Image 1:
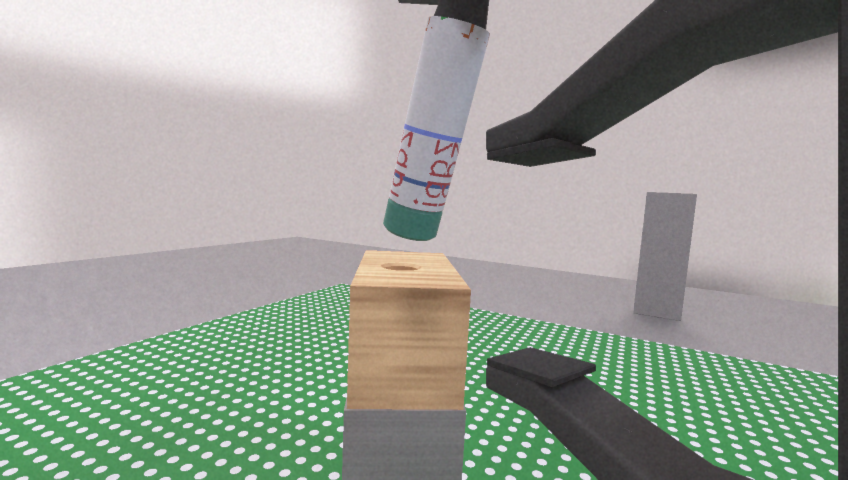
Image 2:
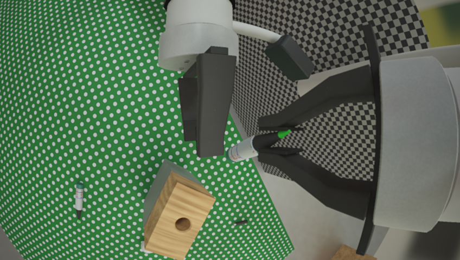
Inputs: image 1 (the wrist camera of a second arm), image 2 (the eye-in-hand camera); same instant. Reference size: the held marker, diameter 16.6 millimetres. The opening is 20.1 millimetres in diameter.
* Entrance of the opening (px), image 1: (401, 266)
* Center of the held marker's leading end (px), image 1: (409, 231)
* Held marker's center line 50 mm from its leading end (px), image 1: (451, 57)
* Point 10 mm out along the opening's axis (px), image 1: (401, 249)
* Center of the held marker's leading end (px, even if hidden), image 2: (232, 154)
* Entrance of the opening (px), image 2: (183, 224)
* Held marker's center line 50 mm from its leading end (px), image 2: (255, 145)
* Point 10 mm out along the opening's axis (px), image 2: (184, 228)
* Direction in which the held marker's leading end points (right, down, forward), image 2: [-0.36, 0.28, 0.89]
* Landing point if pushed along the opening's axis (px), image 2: (221, 151)
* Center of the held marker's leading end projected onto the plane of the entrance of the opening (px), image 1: (404, 330)
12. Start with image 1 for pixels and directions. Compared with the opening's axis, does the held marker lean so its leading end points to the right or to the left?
Left
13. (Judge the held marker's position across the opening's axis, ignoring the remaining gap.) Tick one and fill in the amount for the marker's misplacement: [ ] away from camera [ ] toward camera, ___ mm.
Toward camera, 104.7 mm
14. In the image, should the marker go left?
Yes
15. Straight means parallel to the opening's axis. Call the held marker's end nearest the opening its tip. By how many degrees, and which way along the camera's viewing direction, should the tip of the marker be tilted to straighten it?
12° toward the camera
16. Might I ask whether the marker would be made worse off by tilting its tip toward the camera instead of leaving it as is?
No
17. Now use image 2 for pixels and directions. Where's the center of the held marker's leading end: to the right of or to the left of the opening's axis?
Right
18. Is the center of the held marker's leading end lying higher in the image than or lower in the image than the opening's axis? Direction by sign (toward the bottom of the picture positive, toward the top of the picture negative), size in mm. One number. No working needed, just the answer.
-90.7
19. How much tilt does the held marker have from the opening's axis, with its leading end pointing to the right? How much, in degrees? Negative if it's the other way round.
2
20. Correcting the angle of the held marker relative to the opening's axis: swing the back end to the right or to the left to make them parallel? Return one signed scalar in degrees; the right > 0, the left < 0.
2
